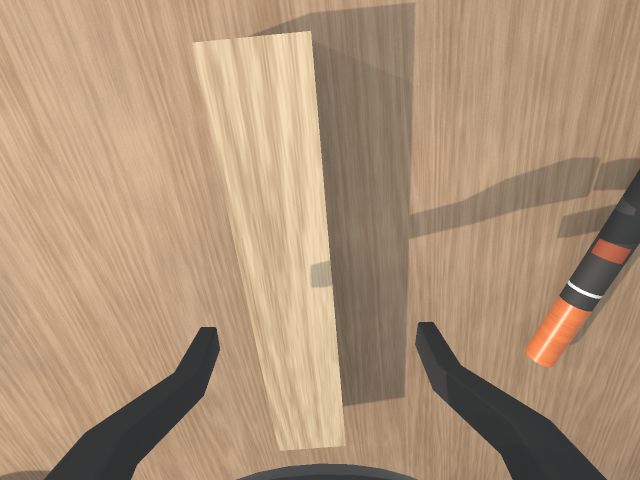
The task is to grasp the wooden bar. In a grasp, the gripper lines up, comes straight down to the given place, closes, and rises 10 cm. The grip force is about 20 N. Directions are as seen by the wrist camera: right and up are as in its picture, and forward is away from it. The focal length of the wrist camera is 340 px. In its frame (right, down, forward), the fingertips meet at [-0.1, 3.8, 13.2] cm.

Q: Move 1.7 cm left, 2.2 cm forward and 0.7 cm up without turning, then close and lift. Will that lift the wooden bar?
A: No

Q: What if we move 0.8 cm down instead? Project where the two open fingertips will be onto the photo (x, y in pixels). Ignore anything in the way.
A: [218, 358] and [416, 353]
